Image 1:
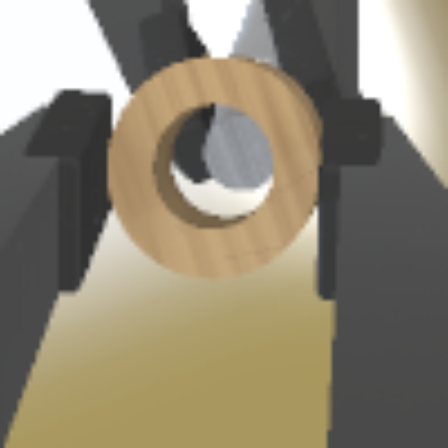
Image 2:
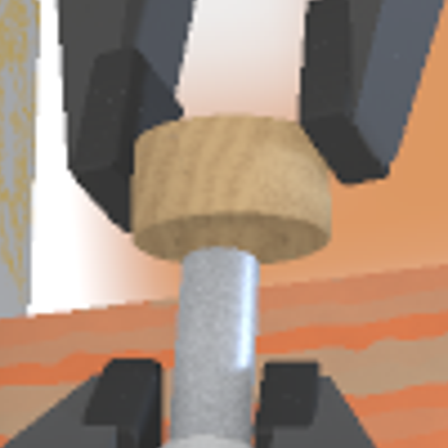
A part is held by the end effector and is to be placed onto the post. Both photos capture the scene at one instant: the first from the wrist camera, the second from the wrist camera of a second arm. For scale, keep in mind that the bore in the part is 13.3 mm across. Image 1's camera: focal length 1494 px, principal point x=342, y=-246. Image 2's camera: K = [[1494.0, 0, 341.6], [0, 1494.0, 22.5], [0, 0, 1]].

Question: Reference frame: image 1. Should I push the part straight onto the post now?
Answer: No. Swing the part's rear end 6 degrees right and 12 degrees away from the camera, pivoting on its leading end. Move the part 1.5 mm right. Then push it straight on.
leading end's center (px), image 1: x=227, y=157
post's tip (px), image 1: x=242, y=153
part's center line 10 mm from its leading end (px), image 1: x=215, y=164
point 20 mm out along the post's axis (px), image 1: x=226, y=211
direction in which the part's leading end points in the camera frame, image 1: [0.06, 0.19, 0.98]
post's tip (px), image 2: x=220, y=266
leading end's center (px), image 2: x=231, y=241
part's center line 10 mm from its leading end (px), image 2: x=231, y=161
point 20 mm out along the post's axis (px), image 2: x=229, y=124
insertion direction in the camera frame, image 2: [-0.01, 0.80, -0.61]
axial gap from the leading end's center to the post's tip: 2.8 mm
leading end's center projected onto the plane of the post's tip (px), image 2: x=230, y=262
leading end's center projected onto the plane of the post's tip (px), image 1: x=229, y=150
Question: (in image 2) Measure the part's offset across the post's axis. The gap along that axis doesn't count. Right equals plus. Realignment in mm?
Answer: -1.2 mm
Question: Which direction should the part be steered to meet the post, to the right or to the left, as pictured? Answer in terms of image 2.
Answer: It should be steered to the left.
